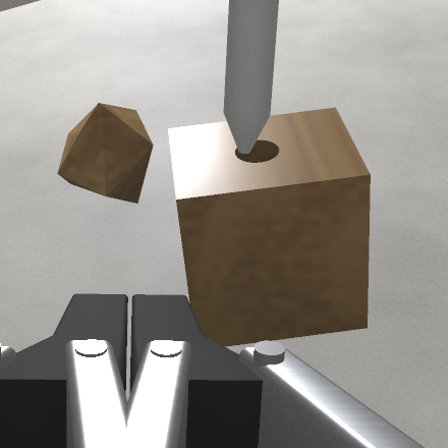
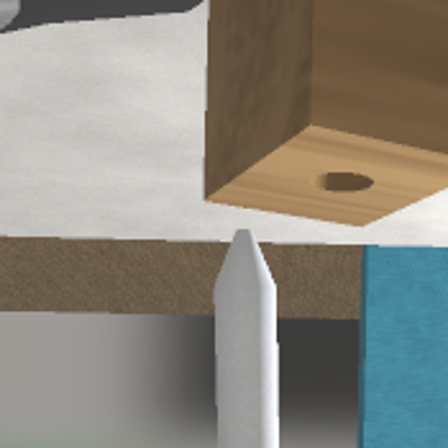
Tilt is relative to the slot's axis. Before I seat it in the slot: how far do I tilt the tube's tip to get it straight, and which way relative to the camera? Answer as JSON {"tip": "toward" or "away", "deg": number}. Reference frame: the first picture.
{"tip": "away", "deg": 7}
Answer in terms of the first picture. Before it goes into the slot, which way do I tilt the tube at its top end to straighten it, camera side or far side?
Camera side
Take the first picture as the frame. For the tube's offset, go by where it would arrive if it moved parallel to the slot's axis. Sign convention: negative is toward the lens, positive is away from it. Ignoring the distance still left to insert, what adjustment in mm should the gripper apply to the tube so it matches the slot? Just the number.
17.1
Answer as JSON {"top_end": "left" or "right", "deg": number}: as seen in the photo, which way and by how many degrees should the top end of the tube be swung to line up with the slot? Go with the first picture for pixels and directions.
{"top_end": "left", "deg": 7}
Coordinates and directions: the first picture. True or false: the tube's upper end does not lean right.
false
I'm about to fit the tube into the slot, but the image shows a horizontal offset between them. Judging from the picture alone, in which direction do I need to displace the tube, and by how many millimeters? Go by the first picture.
Right, 2.4 mm.
